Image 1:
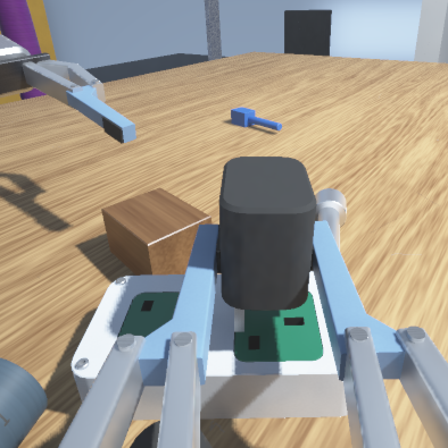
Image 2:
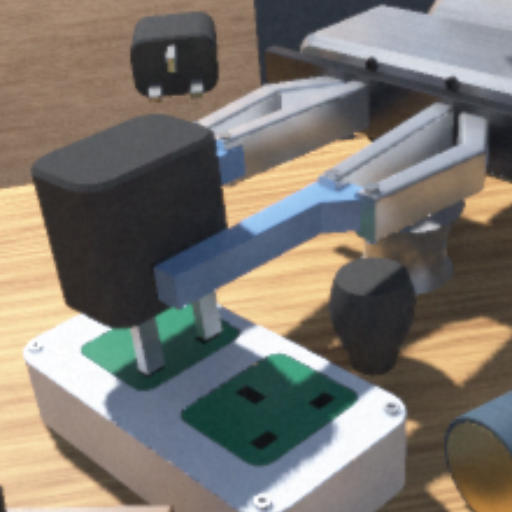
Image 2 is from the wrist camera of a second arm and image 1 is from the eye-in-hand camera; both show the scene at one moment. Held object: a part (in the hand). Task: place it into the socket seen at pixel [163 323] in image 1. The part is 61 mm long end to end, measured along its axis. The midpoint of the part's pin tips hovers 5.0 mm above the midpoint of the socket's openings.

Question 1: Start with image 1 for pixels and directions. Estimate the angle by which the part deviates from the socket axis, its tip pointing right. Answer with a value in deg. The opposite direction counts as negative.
-2
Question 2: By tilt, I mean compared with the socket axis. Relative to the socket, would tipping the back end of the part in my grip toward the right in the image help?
No
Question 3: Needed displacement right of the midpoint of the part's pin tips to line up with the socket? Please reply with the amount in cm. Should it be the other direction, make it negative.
-4.22
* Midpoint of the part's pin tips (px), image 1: x=262, y=306
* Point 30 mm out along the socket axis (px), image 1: x=153, y=266
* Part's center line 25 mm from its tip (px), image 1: x=263, y=259
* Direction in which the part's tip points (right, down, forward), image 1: [-0.01, 0.90, 0.43]
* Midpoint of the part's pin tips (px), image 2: x=161, y=340
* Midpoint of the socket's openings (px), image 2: x=269, y=405
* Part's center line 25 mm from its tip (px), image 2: x=146, y=266
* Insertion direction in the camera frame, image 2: [0.08, 0.80, 0.60]
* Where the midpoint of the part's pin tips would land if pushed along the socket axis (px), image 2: x=163, y=353
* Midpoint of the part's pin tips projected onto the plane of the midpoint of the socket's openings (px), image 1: x=262, y=315
